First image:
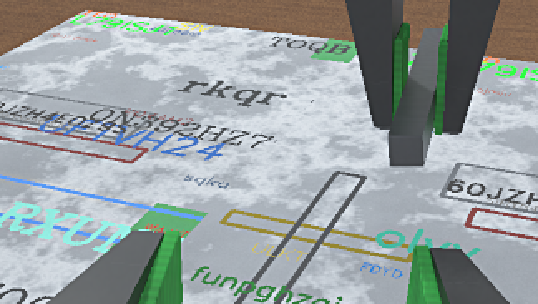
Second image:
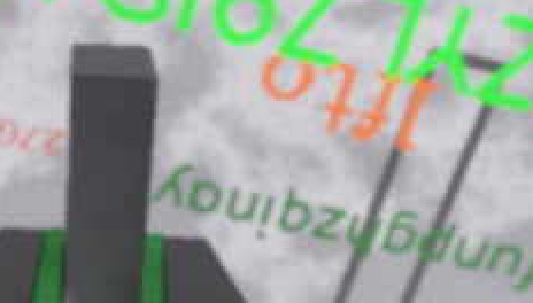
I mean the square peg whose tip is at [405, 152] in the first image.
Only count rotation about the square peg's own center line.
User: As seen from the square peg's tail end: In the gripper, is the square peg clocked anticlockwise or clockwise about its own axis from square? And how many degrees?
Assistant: clockwise, 5°
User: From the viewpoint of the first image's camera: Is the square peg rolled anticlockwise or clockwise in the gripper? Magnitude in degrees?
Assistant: anticlockwise, 5°
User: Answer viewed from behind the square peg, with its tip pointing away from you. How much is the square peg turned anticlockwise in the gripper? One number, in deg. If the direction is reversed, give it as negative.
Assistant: -5
